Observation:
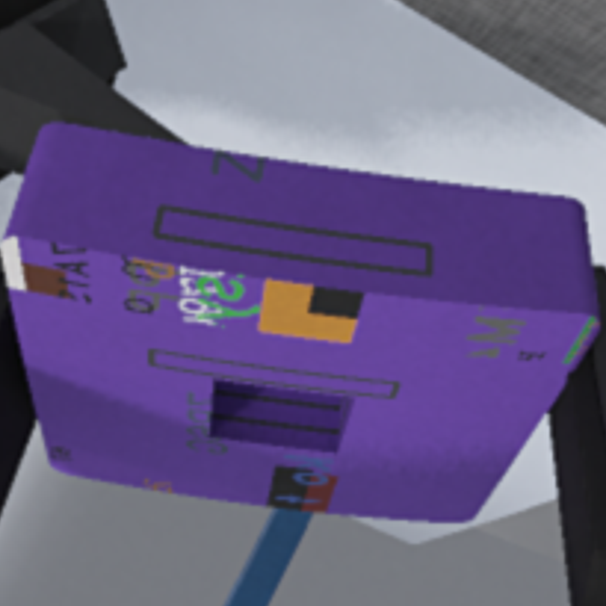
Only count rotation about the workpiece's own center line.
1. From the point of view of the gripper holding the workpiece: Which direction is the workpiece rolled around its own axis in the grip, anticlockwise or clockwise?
Clockwise
